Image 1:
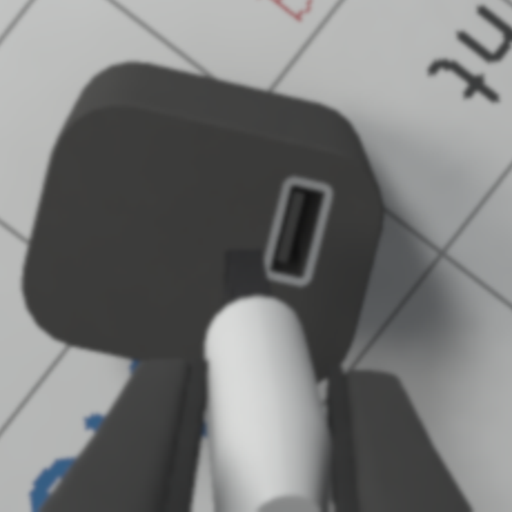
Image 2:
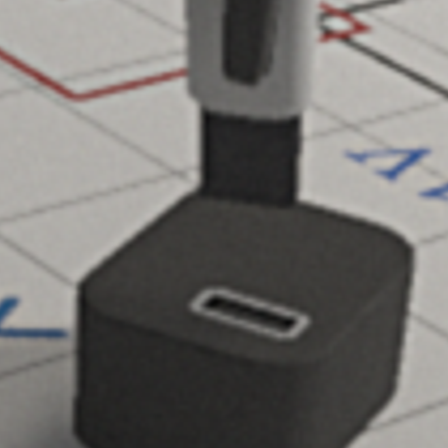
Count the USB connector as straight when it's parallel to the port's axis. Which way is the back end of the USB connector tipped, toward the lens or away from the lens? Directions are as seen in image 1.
Away from the lens
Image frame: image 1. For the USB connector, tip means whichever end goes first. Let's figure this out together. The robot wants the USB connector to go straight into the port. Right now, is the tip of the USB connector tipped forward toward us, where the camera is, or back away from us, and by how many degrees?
Forward toward us, 3.8 degrees.
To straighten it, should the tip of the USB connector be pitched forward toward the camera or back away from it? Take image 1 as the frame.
The tip should be pitched back away from the camera.
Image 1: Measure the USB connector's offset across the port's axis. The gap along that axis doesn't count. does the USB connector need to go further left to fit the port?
no
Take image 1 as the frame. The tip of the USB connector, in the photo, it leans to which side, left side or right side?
left
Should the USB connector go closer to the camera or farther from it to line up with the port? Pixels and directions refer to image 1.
Closer
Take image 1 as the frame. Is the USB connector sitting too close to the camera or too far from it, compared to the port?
Too far
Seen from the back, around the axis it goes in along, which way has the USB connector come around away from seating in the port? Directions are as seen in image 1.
Counterclockwise
